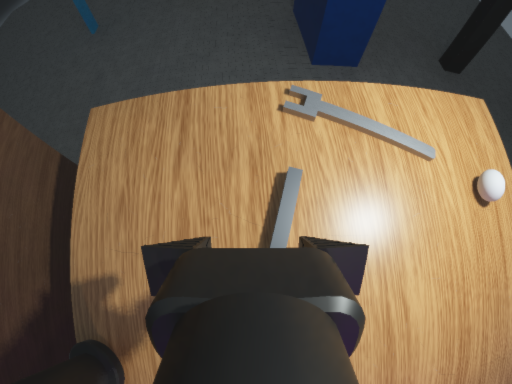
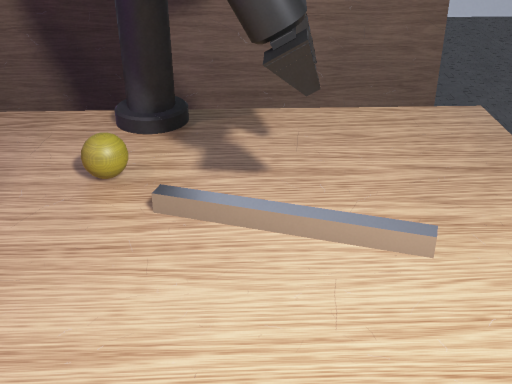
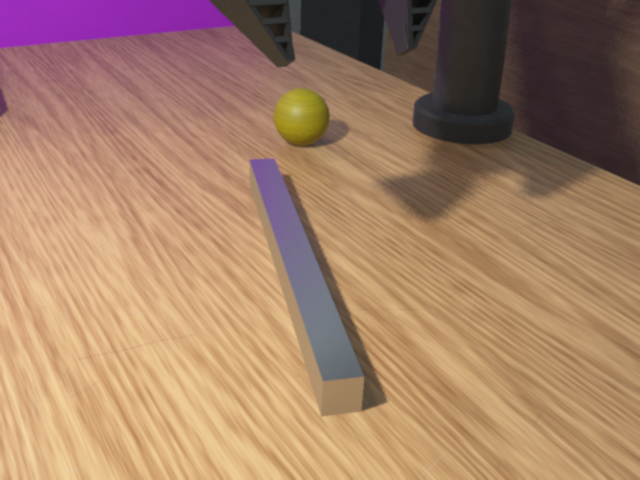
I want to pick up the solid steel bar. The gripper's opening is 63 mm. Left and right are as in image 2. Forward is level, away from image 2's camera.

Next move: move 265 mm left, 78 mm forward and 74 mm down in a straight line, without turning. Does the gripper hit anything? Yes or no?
No
